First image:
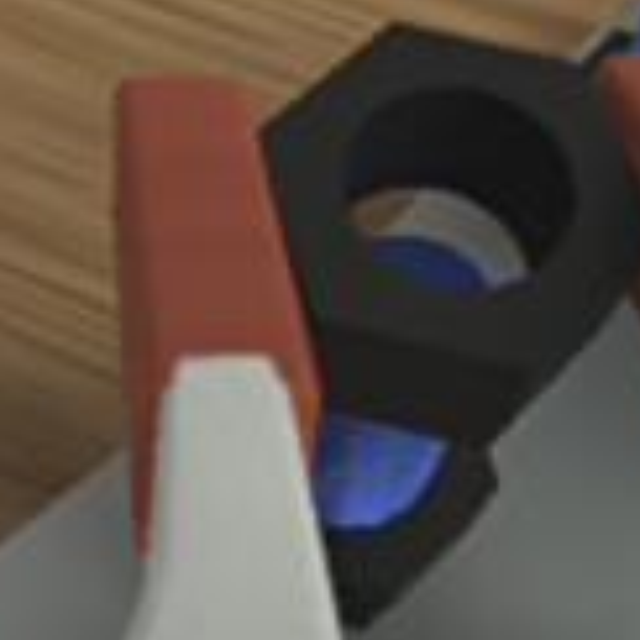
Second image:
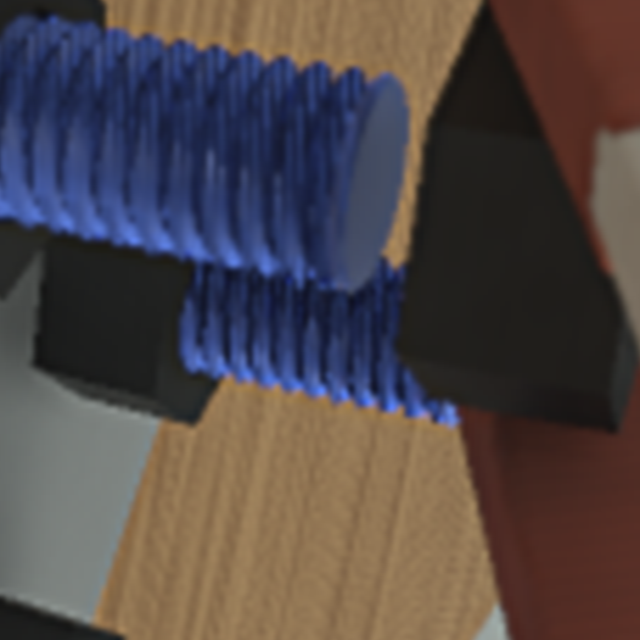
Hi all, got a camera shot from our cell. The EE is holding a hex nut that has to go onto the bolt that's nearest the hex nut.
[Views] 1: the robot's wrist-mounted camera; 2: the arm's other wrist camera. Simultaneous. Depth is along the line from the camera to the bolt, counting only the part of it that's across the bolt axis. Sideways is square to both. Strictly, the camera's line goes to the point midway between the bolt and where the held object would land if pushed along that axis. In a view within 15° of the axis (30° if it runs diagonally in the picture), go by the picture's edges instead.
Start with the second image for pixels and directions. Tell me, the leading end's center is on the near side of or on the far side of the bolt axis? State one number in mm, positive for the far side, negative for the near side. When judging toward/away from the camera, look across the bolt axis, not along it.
0

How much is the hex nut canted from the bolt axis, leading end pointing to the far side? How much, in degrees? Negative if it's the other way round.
0

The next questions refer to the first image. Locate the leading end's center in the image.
x=422, y=279

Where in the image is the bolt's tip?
x=407, y=313

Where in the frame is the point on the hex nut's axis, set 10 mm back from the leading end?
x=450, y=210

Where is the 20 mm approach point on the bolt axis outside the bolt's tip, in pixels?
x=462, y=174

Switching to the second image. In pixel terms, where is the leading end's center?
x=457, y=198

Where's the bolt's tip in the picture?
x=378, y=183

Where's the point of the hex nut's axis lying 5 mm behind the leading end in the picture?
x=529, y=210

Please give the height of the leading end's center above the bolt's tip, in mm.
6

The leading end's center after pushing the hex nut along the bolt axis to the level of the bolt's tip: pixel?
x=378, y=185

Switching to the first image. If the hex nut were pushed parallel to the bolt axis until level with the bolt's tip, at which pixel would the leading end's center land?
x=408, y=314
